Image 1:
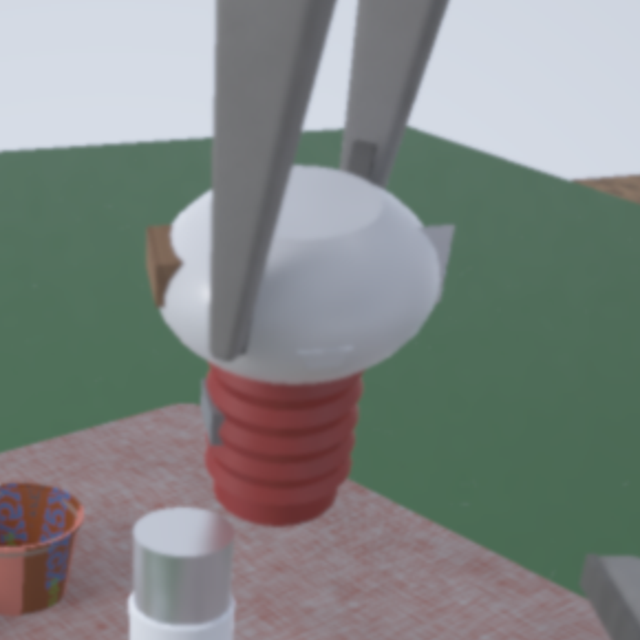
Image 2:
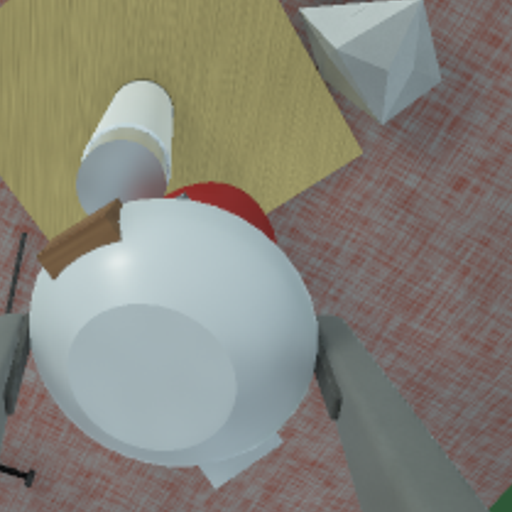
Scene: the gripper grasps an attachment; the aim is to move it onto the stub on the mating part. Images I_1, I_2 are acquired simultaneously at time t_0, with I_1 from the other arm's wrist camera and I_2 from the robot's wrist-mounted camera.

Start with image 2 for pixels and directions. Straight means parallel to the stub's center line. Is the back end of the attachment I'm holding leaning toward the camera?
No.
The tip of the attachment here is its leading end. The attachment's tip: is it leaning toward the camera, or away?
toward
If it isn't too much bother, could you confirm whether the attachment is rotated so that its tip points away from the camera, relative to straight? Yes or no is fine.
No
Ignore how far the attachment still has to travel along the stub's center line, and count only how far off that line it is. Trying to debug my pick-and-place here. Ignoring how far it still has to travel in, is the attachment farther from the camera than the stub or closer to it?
Farther
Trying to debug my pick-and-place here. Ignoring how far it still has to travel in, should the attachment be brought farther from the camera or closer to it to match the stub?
Closer
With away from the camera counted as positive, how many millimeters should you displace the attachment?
-11.9 mm
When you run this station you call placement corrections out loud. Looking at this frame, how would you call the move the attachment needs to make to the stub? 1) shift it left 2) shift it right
1
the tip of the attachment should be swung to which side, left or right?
left
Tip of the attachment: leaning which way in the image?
Right
